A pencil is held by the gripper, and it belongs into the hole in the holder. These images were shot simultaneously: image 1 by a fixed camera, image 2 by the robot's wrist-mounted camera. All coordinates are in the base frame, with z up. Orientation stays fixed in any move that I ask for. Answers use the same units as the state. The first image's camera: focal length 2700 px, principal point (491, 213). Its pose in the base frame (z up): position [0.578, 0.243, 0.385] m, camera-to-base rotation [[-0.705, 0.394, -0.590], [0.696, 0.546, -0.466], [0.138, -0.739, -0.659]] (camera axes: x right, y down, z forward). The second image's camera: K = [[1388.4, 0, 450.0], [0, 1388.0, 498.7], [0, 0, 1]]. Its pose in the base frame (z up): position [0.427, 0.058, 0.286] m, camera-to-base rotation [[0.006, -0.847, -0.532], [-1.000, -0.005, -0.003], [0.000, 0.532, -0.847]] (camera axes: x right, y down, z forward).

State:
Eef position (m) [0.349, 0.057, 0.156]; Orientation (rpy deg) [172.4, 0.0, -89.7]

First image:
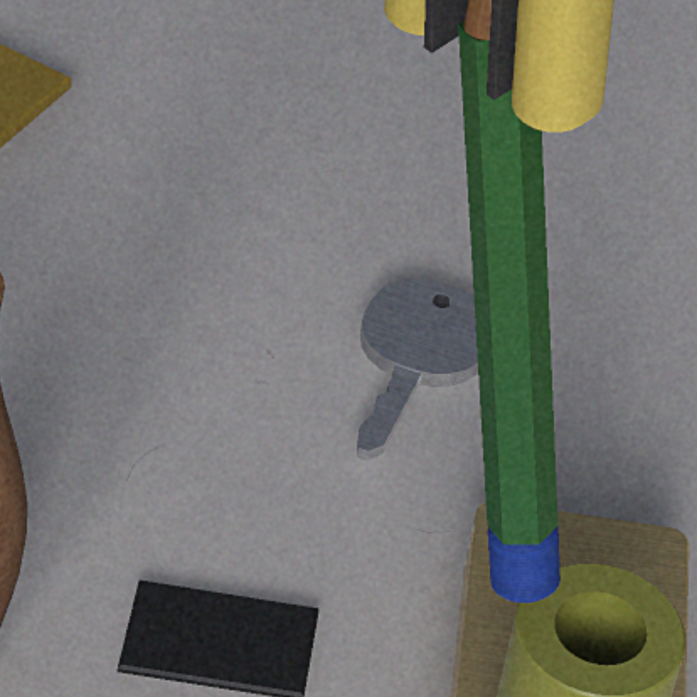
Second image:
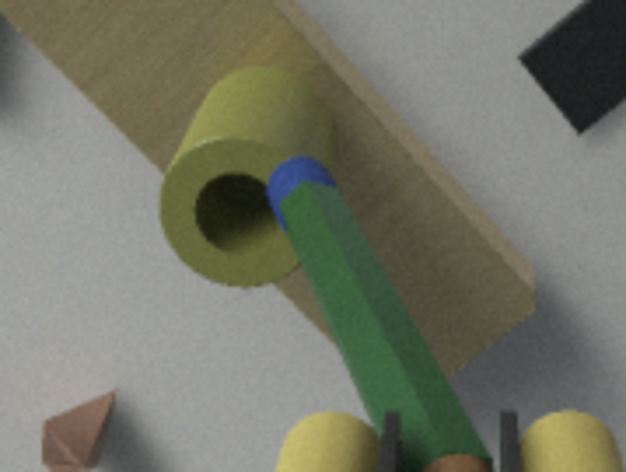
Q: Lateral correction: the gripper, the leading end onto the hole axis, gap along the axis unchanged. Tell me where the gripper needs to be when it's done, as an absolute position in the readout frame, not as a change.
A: [0.342, 0.068, 0.156]
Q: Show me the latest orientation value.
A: [172.4, 0.0, -89.7]
